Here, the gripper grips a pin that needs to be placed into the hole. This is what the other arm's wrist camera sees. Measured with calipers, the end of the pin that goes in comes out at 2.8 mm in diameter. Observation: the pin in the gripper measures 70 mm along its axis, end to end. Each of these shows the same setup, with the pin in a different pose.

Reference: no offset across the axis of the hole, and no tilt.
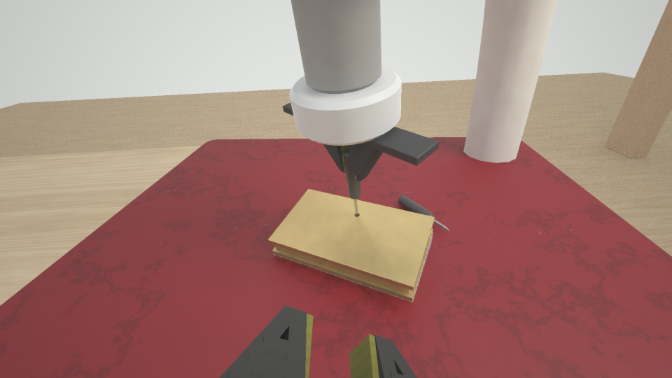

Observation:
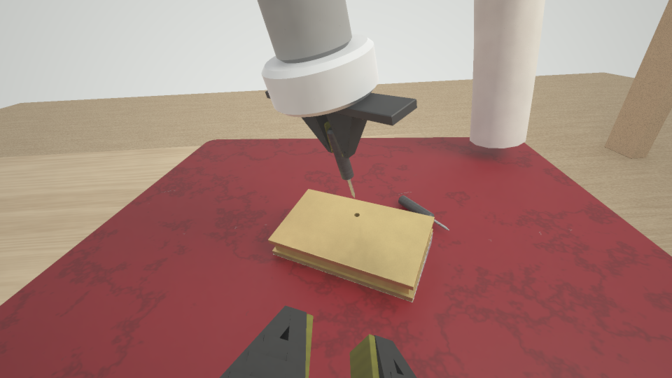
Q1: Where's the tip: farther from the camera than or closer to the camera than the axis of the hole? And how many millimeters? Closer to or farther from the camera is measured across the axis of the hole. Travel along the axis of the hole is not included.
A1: 1.8 mm farther
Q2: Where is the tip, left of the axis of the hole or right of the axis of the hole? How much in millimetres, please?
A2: 0.6 mm left
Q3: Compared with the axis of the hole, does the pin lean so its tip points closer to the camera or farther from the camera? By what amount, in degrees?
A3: 3° closer
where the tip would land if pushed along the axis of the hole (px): [356, 213]
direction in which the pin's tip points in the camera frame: [0.27, 0.77, 0.58]

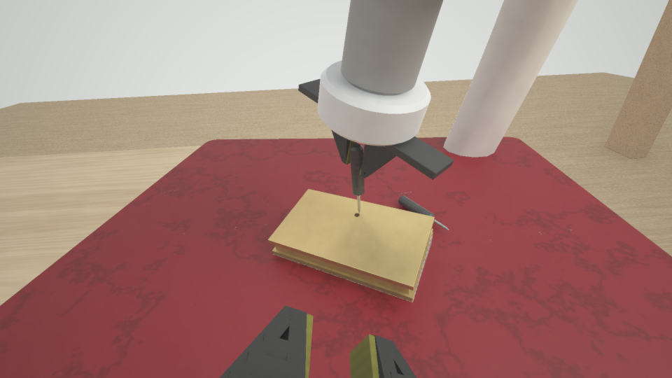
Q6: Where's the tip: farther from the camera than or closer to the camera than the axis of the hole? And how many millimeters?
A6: 2.2 mm farther
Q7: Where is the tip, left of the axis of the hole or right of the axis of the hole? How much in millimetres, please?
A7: 2.3 mm right
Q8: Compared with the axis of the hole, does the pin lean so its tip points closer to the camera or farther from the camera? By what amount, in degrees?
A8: 4° closer
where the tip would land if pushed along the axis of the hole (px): [359, 213]
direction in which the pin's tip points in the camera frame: [0.08, 0.81, 0.58]

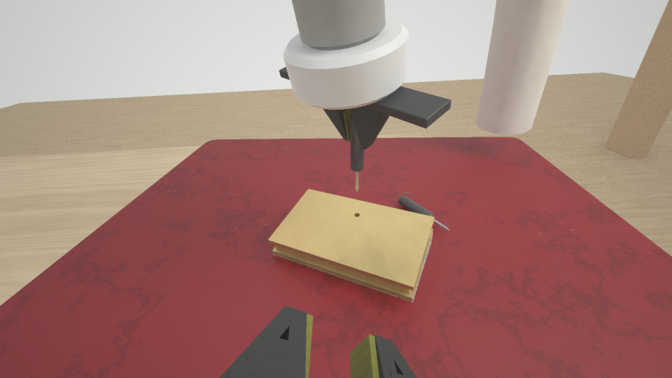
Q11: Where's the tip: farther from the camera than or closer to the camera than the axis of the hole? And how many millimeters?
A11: 1.2 mm closer
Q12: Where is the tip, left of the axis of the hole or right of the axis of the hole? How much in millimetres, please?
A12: 2.1 mm right
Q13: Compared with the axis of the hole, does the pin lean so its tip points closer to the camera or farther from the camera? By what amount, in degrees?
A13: 4° closer
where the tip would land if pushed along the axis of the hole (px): [359, 215]
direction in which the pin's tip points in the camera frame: [0.04, 0.82, 0.58]

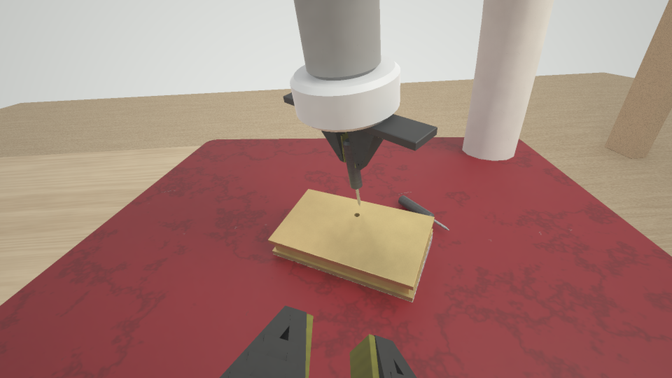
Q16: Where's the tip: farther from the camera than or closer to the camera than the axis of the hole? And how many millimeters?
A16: 5.8 mm farther
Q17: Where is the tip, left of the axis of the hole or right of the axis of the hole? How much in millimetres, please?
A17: 3.3 mm right
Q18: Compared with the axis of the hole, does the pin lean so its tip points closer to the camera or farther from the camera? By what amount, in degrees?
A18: 2° closer
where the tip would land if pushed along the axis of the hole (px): [360, 210]
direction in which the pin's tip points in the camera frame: [0.17, 0.78, 0.60]

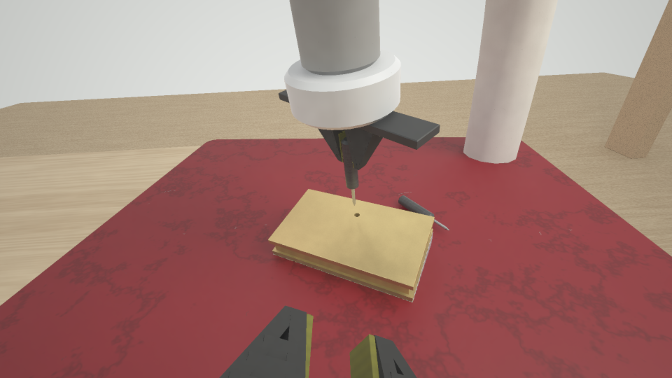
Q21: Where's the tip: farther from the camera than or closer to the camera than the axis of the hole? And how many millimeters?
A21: 0.2 mm farther
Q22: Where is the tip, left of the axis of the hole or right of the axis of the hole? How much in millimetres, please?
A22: 1.4 mm left
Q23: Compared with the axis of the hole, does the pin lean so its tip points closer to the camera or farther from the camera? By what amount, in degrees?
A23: 1° farther
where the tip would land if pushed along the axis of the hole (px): [355, 214]
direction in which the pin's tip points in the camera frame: [0.11, 0.76, 0.64]
